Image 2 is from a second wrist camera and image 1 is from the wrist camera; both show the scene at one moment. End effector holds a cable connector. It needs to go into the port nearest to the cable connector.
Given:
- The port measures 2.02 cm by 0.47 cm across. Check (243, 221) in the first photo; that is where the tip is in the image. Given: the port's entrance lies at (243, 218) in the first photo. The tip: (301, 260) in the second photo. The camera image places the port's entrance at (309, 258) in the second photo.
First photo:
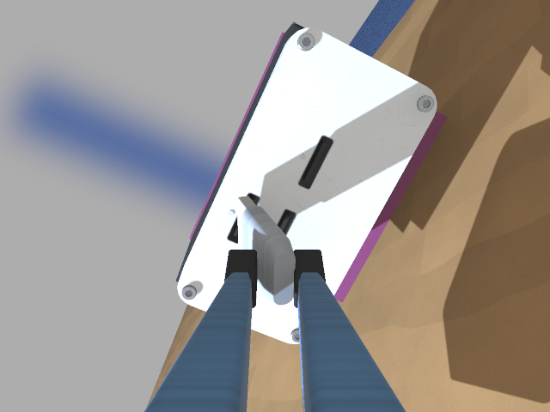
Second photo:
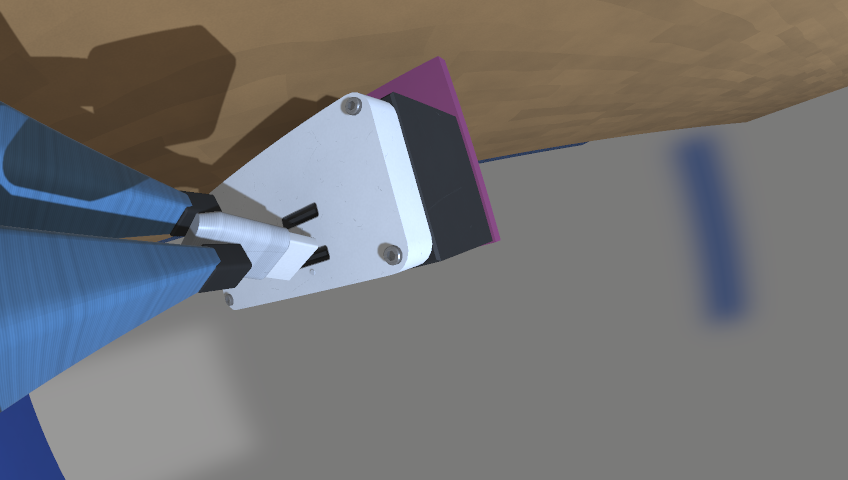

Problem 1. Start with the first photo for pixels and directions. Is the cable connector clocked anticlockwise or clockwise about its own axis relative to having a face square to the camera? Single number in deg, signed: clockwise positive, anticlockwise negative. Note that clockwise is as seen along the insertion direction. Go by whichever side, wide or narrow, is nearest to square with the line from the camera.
31
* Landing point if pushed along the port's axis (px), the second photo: (309, 258)
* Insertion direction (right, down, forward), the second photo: [0.49, -0.12, 0.86]
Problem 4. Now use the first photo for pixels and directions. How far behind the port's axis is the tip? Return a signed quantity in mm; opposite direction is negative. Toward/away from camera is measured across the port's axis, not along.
-0.1
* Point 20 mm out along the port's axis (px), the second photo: (264, 268)
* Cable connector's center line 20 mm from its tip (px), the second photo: (251, 250)
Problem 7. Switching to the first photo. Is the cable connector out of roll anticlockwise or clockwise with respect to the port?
Anticlockwise
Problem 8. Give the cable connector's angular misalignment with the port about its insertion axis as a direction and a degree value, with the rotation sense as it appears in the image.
anticlockwise 25 deg
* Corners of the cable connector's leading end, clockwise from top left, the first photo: (237, 196), (249, 195), (249, 244), (237, 246)
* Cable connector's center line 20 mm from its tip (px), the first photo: (260, 245)
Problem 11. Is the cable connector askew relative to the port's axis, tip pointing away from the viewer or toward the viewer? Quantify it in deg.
6° toward
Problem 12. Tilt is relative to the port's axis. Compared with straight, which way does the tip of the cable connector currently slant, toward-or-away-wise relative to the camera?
Toward the camera
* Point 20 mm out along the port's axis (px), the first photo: (242, 237)
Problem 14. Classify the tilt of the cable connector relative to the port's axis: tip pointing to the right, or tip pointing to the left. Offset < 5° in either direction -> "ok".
Left
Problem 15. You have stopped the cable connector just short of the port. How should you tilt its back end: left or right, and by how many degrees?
Left, 17°
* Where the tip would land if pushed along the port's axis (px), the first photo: (243, 218)
